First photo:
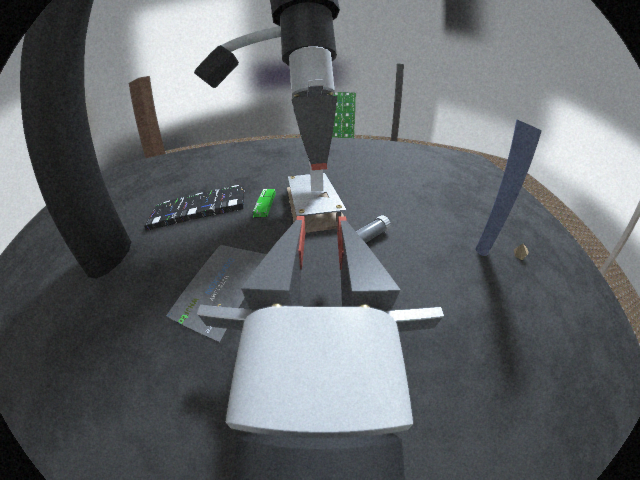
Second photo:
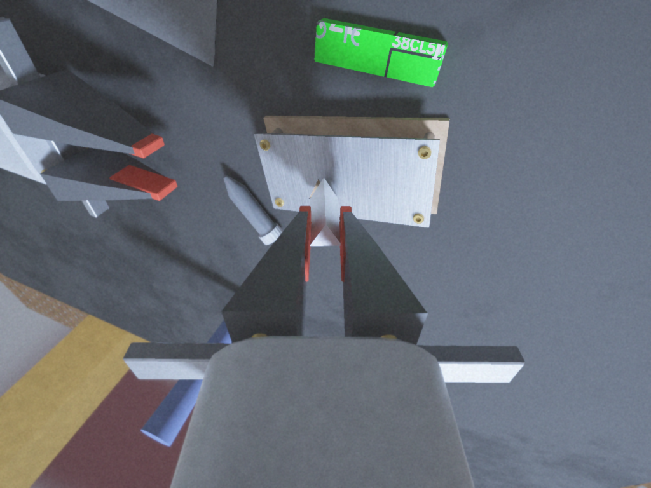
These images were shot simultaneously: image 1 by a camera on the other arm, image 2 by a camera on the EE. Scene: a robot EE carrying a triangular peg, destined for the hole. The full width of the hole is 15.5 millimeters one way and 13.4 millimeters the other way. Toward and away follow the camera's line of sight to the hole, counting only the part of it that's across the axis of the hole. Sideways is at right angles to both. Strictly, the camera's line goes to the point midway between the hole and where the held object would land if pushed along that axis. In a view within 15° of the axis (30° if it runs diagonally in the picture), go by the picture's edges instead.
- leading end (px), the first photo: (319, 190)
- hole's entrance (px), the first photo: (323, 195)
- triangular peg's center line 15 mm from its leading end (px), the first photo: (318, 176)
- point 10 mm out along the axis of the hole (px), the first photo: (323, 186)
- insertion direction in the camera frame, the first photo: [0.01, 0.76, 0.65]
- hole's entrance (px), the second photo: (320, 193)
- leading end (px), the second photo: (323, 191)
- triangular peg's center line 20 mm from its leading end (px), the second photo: (324, 214)
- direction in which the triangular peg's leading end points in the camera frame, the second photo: [-0.03, -0.69, 0.73]
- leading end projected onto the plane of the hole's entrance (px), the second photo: (326, 187)
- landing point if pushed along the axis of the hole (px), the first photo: (319, 193)
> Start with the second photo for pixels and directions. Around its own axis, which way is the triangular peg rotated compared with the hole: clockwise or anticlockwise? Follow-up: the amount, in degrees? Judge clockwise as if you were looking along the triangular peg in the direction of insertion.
7° clockwise
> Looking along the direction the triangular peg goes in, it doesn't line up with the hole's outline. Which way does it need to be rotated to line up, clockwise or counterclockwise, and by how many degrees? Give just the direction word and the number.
counterclockwise 7
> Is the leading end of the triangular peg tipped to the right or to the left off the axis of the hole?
left
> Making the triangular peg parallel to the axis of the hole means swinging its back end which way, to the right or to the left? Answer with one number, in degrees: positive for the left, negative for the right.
19
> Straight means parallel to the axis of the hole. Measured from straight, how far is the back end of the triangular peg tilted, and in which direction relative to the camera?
11°, toward the camera
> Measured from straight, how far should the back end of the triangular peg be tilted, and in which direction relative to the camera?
11°, away from the camera
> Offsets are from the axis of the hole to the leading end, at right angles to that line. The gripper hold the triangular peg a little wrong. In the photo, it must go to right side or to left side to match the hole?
Left side
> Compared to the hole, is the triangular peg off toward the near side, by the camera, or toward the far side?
Toward the near side, 5.7 mm.
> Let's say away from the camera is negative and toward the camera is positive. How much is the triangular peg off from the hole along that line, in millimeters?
+5.7 mm
